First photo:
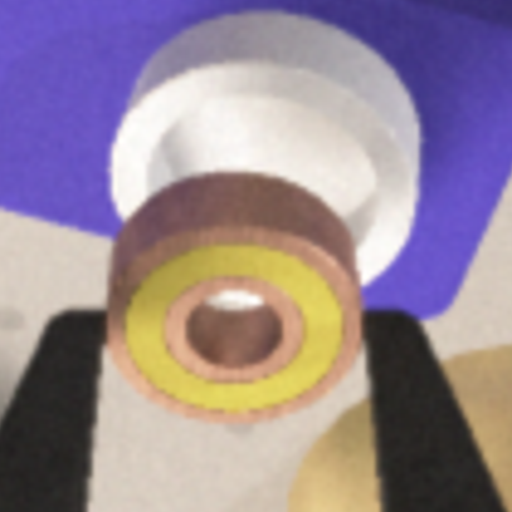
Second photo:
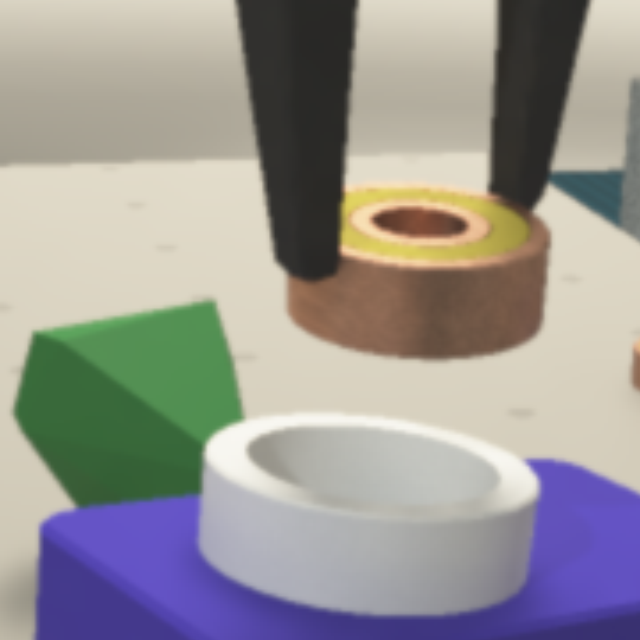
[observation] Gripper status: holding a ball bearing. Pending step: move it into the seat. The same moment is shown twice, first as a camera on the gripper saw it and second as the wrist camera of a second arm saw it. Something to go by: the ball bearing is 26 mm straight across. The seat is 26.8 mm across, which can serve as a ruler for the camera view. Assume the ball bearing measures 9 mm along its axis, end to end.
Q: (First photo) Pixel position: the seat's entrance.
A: (261, 193)
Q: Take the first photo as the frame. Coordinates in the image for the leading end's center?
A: (234, 273)
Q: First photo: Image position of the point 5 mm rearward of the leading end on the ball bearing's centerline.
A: (234, 304)
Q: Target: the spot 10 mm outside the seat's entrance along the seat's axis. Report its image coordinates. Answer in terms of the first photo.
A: (248, 251)
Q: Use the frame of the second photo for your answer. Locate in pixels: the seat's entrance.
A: (374, 462)
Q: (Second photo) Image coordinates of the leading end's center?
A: (414, 310)
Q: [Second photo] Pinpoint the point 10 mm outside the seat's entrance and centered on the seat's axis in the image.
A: (384, 368)
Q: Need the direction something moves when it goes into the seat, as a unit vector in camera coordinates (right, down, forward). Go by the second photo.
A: [-0.13, 0.92, 0.36]
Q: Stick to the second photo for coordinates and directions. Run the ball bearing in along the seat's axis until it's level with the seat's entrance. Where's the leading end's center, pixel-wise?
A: (396, 467)
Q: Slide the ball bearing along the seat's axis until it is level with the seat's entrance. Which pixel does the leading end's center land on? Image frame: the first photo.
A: (255, 175)
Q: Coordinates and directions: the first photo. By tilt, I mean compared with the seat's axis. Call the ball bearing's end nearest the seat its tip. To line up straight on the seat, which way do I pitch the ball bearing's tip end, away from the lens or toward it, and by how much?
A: Toward the lens, 4°
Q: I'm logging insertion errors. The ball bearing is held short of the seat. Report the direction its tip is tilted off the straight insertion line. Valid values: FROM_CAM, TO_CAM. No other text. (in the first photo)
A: FROM_CAM
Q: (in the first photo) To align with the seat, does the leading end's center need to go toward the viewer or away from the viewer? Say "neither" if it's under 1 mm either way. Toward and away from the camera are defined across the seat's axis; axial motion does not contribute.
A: away
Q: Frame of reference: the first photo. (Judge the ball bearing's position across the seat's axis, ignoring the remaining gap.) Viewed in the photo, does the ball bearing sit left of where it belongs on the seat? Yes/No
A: Yes
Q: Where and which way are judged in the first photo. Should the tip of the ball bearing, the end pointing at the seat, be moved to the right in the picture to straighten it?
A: Yes
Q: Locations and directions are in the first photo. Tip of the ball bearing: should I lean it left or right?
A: Right.
